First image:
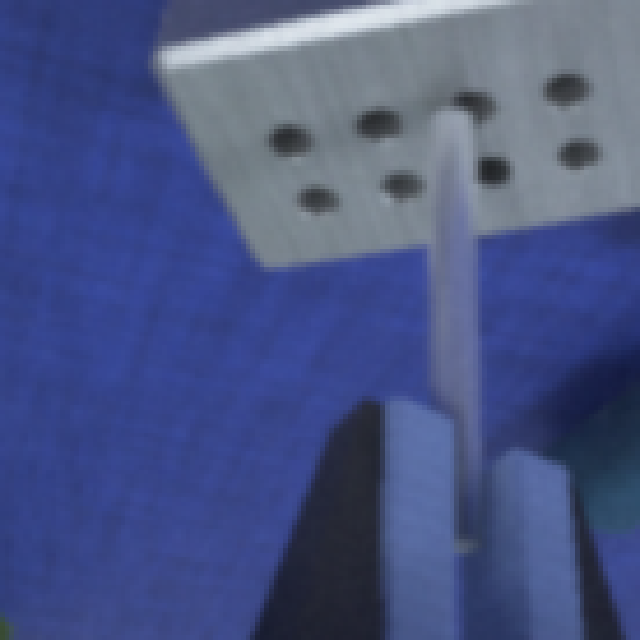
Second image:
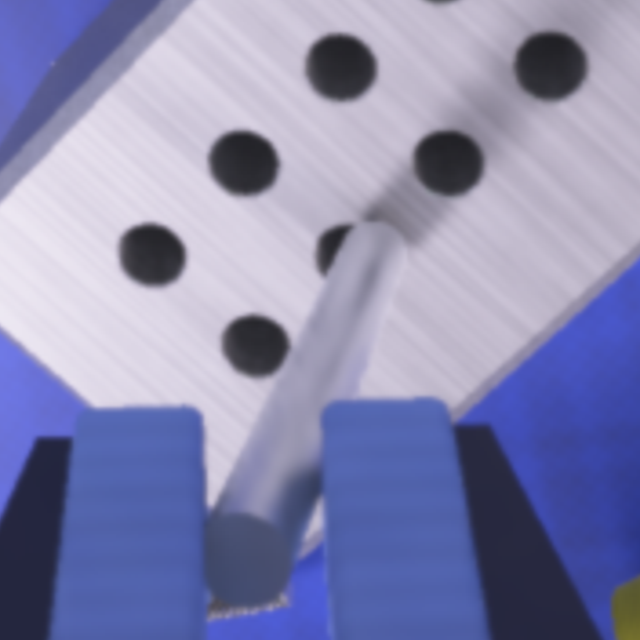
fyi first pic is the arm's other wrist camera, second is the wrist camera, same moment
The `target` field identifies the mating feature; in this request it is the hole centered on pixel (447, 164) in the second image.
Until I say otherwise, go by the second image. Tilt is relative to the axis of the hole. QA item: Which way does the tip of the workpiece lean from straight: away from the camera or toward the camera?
The tip leans 9° away from the camera.
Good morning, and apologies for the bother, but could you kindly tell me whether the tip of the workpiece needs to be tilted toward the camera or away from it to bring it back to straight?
Toward
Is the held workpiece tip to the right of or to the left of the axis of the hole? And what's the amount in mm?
Left, 4.3 mm
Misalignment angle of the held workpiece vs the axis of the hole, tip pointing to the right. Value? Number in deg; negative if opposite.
5
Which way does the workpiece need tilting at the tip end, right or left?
Left
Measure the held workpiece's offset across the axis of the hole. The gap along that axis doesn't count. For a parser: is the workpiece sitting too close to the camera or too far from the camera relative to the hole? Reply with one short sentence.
It is too far from the camera.
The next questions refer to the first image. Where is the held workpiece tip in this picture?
(451, 121)
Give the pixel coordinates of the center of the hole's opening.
(380, 126)
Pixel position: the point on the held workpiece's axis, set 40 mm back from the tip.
(455, 494)
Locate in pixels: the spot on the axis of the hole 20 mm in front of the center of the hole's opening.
(379, 273)
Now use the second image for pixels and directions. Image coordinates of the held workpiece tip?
(374, 253)
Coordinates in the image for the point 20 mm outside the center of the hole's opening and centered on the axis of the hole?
(437, 306)
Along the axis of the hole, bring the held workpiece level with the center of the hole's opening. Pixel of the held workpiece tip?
(376, 241)
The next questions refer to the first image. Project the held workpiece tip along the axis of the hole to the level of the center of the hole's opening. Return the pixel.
(450, 110)
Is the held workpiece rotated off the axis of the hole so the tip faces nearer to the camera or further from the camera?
Nearer
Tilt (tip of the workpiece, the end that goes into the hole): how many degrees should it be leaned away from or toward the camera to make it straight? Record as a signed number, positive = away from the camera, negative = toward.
9°
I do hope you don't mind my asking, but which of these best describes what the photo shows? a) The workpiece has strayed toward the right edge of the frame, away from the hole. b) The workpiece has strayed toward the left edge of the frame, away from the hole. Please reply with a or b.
a
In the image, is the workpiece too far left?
No
